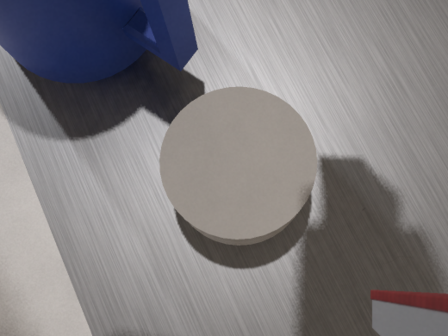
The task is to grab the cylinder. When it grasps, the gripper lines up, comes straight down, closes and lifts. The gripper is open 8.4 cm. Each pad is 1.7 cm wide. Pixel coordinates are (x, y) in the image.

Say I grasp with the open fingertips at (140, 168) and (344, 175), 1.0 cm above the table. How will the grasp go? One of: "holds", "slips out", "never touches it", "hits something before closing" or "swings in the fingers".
holds
